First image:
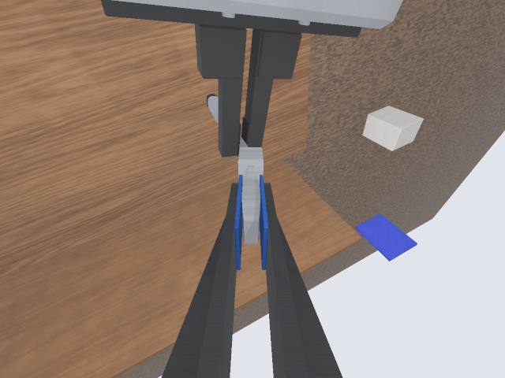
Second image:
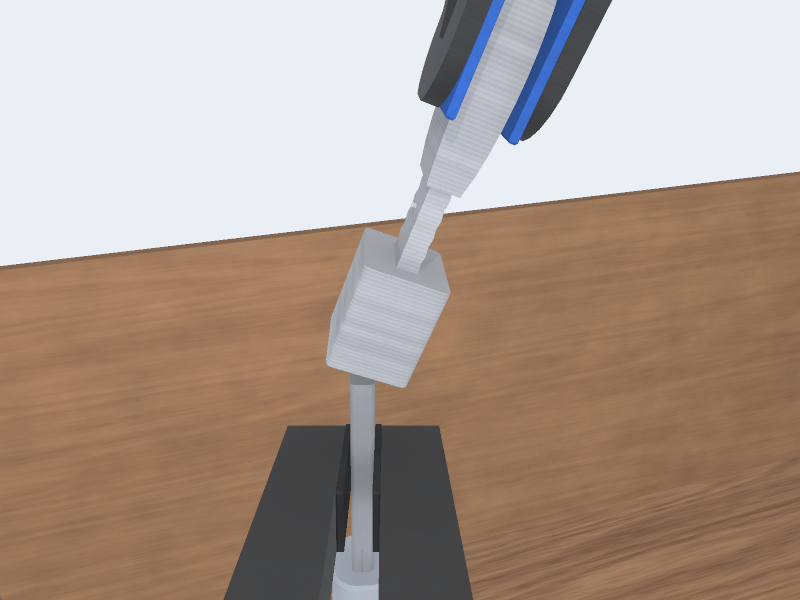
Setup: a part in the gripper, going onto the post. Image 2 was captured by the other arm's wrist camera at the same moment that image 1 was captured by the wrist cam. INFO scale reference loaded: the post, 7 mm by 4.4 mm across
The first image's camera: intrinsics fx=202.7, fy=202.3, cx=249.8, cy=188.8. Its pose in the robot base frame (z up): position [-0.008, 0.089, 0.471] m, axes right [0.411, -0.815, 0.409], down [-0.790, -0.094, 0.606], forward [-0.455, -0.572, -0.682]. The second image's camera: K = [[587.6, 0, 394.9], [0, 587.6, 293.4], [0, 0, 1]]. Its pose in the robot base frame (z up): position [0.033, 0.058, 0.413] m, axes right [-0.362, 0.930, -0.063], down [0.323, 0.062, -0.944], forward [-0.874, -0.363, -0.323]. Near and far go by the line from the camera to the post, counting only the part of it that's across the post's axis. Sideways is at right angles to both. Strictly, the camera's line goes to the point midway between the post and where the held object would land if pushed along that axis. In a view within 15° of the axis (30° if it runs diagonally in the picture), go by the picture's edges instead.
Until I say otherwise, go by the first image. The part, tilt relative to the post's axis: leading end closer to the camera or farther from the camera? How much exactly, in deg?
17.2° farther

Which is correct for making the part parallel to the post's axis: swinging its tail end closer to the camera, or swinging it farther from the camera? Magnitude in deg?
17.2° farther

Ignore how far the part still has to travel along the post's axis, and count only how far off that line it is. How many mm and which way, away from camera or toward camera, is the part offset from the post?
1.4 mm toward the camera.

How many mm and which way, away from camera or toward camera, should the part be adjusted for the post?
1.4 mm away from the camera.

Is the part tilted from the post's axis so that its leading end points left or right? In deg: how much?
13.0° right

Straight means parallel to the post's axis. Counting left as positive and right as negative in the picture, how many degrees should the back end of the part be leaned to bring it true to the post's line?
-13.0°
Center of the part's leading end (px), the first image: x=250, y=159
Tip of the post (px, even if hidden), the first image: x=248, y=156
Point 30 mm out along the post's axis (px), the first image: x=266, y=183
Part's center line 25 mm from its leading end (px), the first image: x=250, y=178
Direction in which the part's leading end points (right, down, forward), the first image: [0.00, -0.54, 0.84]
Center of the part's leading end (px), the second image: x=366, y=351
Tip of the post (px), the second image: x=362, y=375
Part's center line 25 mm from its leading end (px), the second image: x=420, y=223
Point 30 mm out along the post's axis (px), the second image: x=361, y=209
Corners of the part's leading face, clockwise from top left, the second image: x=330, y=316, x=401, y=337, x=406, y=390, x=324, y=366
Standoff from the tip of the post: 5.4 mm
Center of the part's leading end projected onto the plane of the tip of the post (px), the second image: x=366, y=378
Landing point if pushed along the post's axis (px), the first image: x=248, y=155

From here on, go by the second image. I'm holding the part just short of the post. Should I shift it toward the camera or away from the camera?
I should shift it away from the camera.

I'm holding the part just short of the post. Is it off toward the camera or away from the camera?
It's off toward the camera.
